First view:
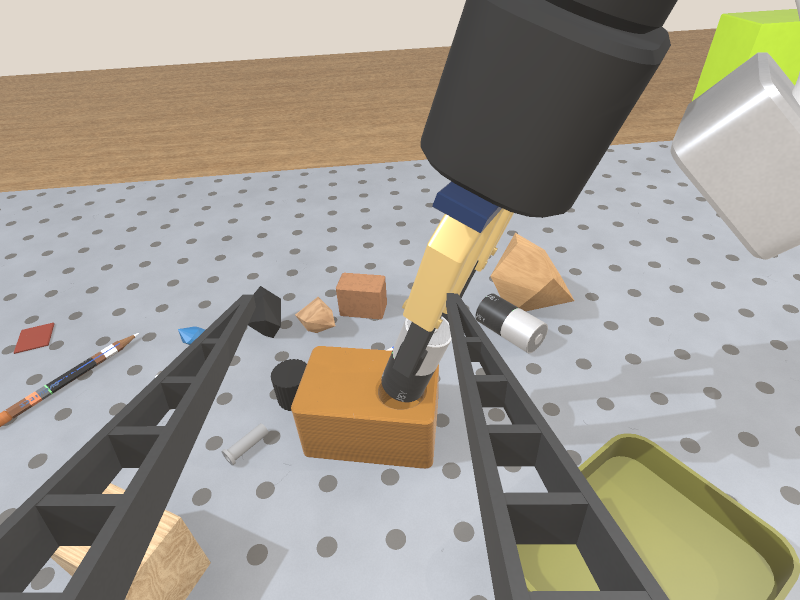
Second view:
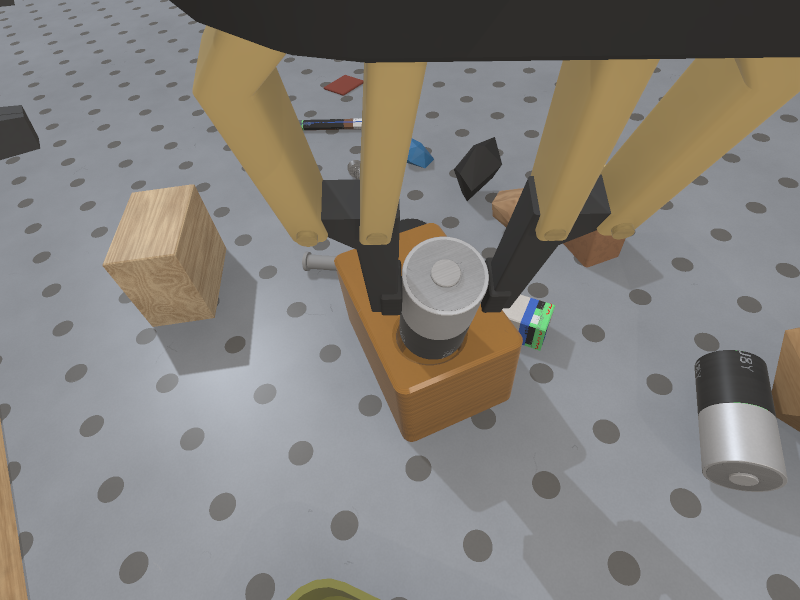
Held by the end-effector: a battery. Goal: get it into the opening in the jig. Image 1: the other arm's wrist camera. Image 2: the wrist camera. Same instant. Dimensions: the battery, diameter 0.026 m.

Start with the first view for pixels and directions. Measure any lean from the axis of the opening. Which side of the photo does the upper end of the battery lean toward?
The right.
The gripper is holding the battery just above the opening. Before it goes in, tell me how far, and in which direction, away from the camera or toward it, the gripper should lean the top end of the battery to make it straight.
5 degrees, away from the camera
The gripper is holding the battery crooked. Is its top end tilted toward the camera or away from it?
toward
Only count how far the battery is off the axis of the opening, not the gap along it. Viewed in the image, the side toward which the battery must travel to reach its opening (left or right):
Left
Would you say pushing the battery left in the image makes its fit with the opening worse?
No
